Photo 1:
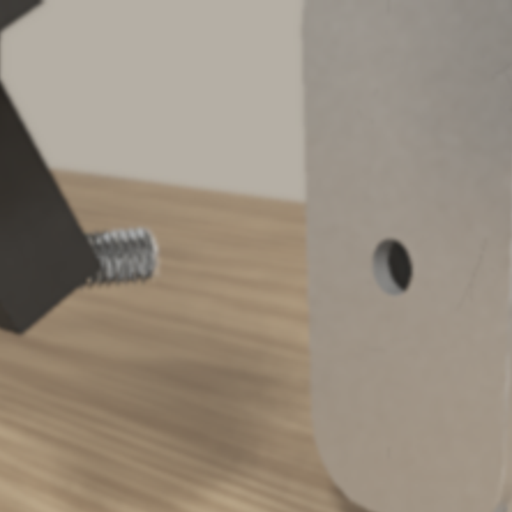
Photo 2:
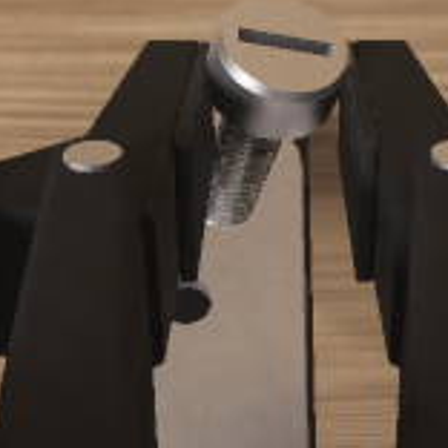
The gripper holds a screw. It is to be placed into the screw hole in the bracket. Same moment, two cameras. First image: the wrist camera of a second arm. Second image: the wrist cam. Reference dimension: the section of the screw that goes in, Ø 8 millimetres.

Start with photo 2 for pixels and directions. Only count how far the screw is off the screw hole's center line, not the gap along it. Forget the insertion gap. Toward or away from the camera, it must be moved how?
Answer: Away from the camera
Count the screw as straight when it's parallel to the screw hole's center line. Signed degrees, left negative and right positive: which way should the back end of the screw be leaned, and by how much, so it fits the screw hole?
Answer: -13.8°
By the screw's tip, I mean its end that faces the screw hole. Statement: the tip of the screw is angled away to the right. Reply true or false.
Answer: false
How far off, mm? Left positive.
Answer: -7.7 mm
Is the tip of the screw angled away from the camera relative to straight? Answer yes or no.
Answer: yes
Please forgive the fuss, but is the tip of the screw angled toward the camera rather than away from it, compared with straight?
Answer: No
